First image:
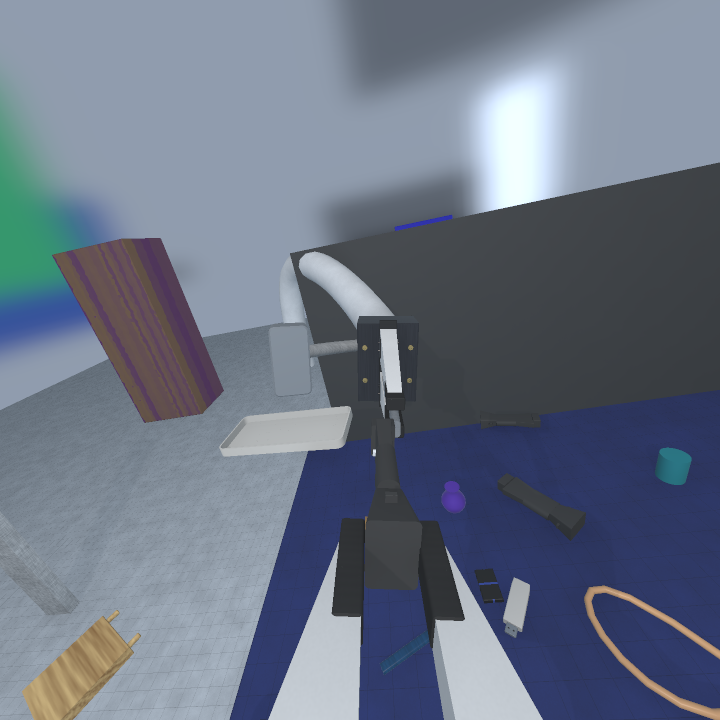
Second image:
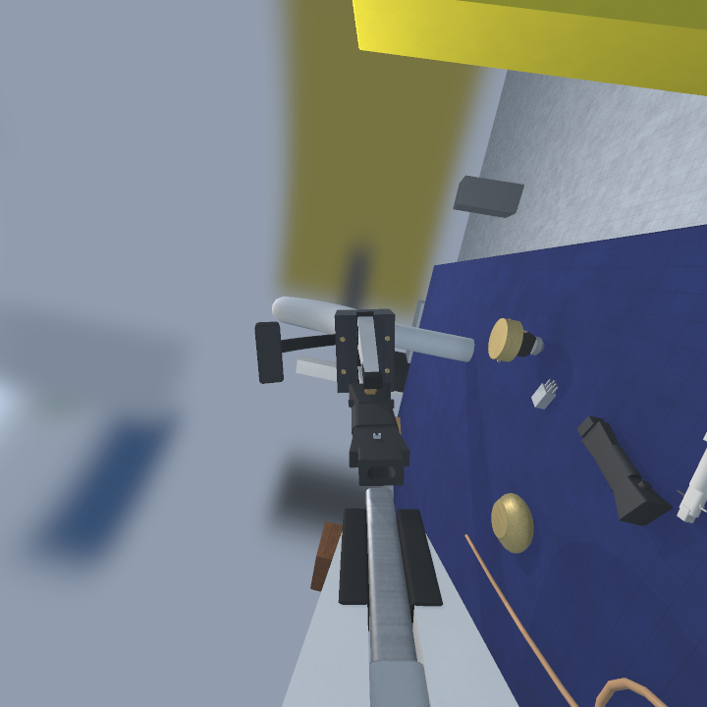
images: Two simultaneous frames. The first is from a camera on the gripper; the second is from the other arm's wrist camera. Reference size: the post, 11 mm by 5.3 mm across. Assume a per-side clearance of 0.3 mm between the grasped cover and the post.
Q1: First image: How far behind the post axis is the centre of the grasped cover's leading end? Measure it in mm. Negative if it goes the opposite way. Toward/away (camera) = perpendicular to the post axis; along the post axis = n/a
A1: 0

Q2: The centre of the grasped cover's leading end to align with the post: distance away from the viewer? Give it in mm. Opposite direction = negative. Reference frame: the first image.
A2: 0

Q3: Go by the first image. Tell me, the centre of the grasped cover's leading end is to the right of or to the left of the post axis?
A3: Left

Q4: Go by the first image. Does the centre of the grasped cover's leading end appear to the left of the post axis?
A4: Yes

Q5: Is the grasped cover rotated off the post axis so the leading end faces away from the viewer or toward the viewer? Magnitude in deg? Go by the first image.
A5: Away, 1°
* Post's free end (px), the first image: [396, 429]
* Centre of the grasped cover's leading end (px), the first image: [382, 432]
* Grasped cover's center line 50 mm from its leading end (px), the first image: [387, 491]
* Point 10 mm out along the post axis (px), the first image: [397, 438]
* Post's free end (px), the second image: [378, 493]
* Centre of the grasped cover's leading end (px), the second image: [381, 472]
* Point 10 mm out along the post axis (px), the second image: [377, 477]
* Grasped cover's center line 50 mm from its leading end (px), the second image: [373, 416]
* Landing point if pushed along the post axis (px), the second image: [381, 476]
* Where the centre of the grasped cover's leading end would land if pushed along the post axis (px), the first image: [382, 430]

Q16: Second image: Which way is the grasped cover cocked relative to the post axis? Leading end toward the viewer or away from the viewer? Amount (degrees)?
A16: Toward, 1°
